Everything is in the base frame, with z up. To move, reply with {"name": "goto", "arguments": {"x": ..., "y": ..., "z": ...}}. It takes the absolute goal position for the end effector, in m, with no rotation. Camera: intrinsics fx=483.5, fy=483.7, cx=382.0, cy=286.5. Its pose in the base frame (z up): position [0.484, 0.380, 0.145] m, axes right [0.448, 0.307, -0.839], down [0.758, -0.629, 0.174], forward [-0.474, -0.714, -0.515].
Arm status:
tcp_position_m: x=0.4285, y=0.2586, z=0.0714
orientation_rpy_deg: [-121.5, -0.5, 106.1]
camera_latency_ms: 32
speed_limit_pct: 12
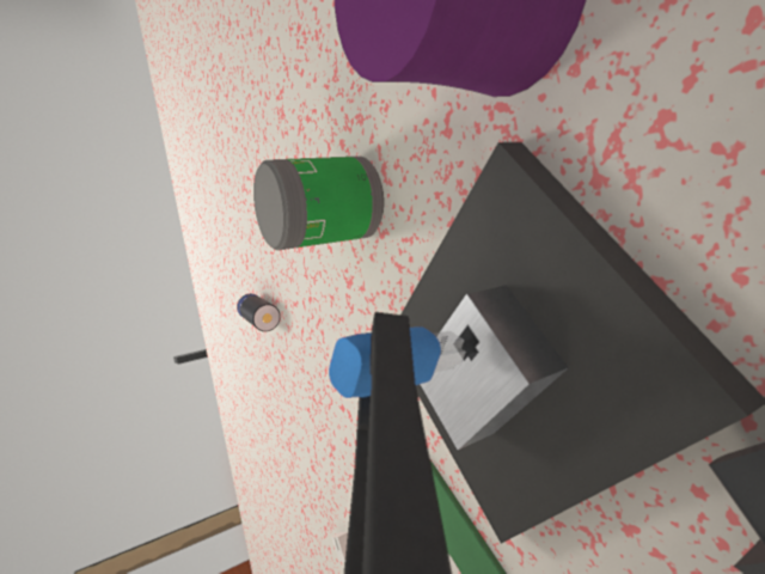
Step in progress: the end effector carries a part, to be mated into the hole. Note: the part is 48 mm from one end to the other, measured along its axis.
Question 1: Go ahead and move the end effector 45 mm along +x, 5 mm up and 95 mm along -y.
{"name": "goto", "arguments": {"x": 0.4735, "y": 0.1636, "z": 0.0764}}
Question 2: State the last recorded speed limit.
12%
